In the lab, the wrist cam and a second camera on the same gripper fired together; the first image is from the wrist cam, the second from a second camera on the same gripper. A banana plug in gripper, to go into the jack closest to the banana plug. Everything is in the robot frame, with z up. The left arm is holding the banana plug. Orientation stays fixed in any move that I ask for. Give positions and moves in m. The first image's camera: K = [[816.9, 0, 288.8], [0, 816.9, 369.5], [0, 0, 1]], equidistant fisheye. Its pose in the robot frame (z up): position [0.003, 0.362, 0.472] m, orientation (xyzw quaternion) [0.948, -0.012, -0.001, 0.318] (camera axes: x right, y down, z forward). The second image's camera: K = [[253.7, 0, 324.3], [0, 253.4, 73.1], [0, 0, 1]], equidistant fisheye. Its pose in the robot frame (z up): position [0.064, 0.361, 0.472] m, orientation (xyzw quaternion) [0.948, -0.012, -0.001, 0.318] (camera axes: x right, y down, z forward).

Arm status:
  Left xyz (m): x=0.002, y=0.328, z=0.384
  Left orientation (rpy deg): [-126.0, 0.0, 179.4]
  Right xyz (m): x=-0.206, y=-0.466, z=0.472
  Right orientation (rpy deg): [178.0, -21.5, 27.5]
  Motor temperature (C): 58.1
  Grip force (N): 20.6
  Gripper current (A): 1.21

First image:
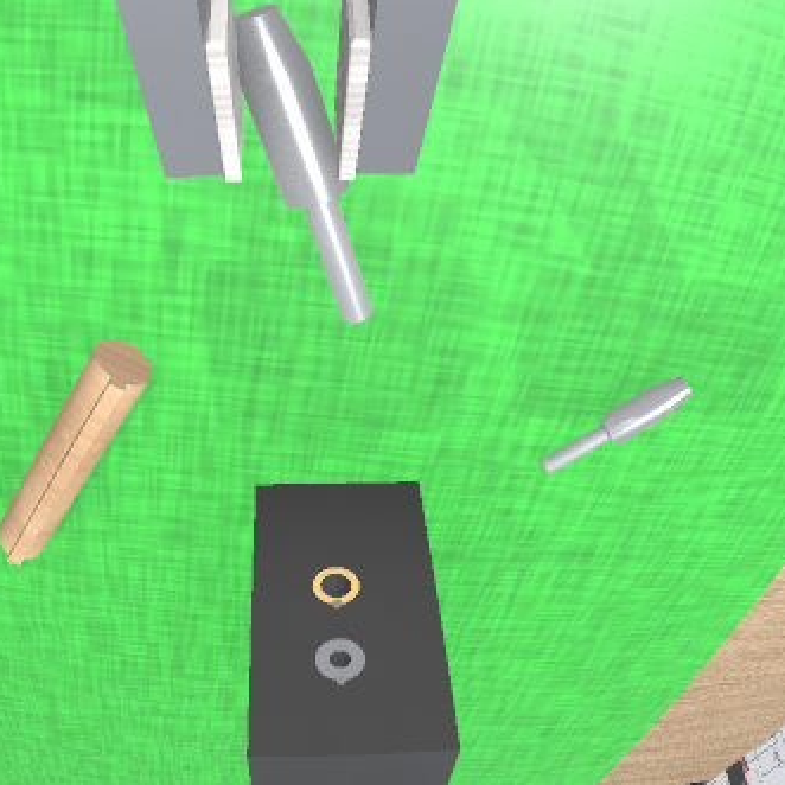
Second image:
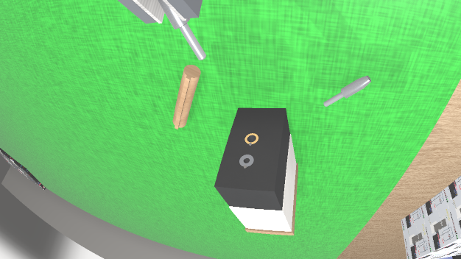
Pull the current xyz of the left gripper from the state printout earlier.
x=0.002, y=0.328, z=0.384

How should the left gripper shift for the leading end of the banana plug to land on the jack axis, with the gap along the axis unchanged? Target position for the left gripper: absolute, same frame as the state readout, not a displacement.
x=0.002, y=0.328, z=0.380
